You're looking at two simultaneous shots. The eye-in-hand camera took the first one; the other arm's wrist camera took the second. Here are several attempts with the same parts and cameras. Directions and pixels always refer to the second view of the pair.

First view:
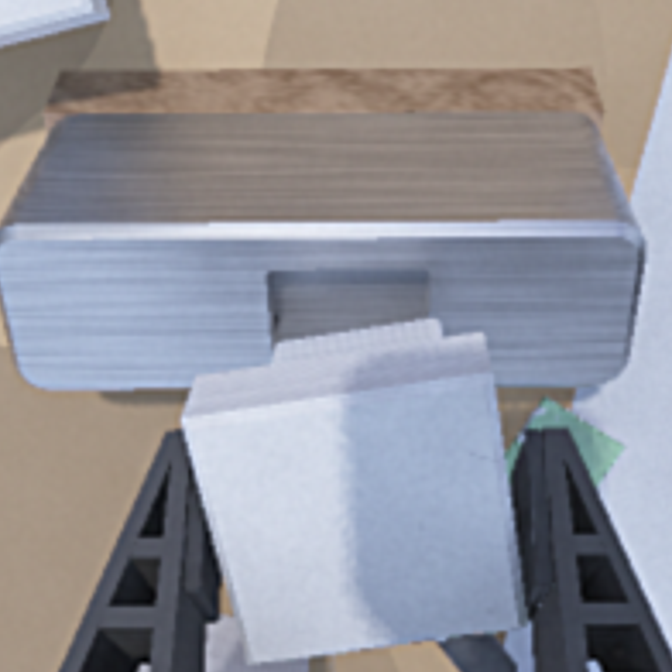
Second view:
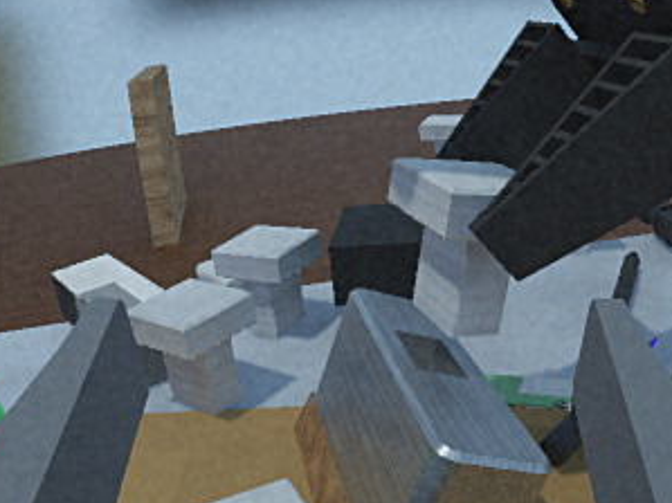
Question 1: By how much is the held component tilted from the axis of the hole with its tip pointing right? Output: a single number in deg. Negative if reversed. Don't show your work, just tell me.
10.5

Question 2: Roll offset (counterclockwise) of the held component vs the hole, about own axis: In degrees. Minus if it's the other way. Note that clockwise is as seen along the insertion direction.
9.5

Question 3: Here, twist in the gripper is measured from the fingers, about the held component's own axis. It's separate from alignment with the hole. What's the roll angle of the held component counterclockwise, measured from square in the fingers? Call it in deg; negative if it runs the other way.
9.4

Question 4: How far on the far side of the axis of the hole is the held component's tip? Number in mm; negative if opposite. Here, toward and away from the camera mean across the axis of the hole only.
4
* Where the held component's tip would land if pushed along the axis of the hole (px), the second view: [440, 352]
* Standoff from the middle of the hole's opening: 10 mm

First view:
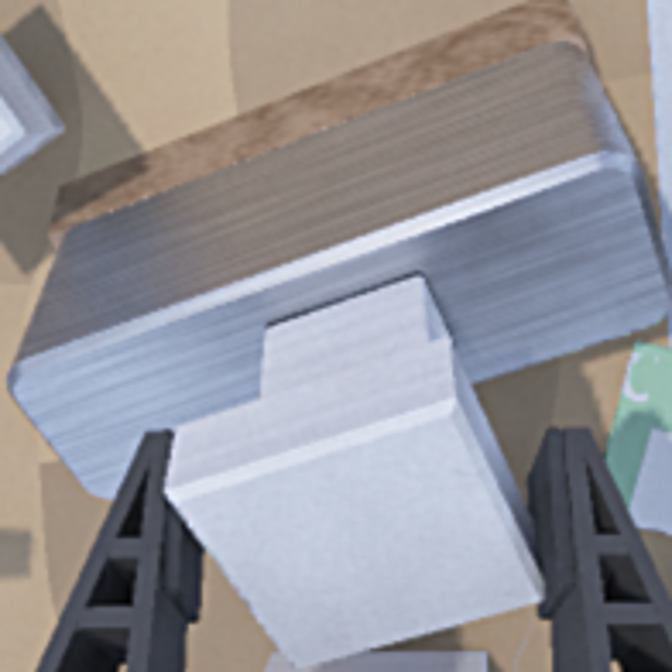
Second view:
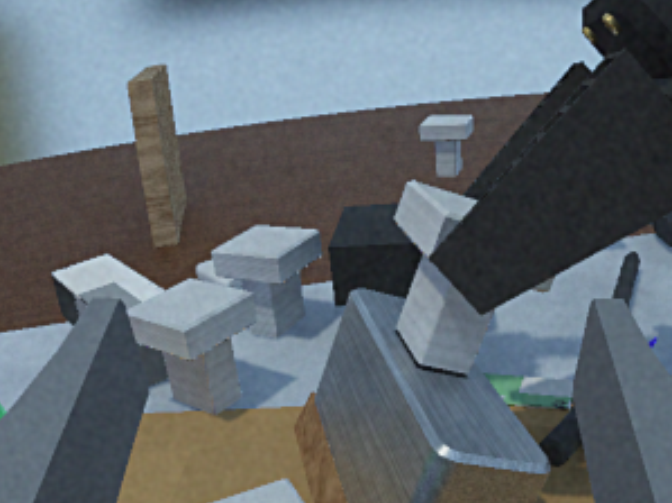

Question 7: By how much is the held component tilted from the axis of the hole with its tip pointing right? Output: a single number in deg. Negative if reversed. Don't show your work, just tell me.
0.0

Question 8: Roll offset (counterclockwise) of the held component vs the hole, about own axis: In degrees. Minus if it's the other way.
0.0

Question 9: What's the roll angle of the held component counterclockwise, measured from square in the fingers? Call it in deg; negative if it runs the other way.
22.0

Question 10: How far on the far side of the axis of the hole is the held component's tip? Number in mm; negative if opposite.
0
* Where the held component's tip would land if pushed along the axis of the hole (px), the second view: [429, 353]
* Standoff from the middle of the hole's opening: 1 mm

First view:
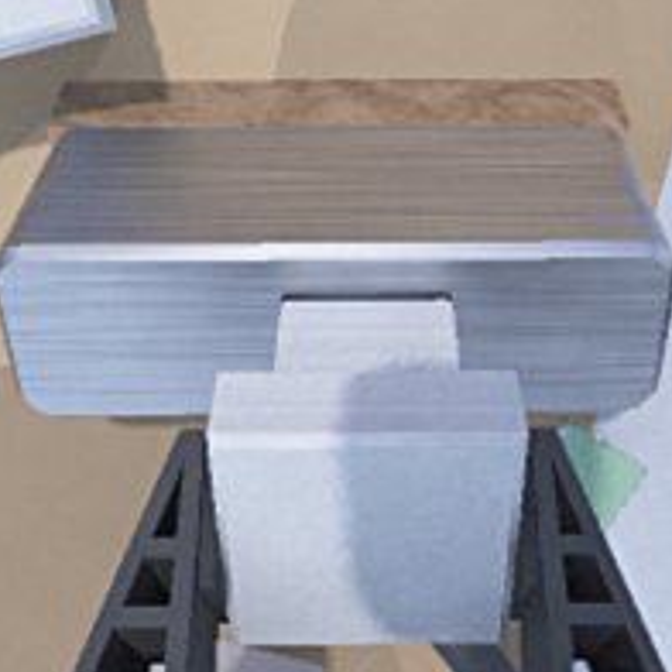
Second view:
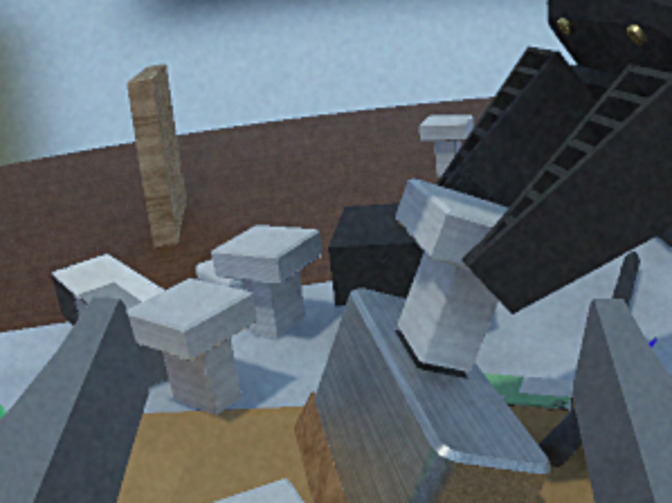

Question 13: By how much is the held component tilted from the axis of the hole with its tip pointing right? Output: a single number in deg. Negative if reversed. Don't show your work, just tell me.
0.0

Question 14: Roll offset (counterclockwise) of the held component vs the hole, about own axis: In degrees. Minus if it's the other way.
0.0

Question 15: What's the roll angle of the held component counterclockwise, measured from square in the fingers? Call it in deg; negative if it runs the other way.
0.0

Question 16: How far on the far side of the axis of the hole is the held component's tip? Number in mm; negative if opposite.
0
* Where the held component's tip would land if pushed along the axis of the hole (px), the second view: [430, 353]
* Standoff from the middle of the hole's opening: 2 mm
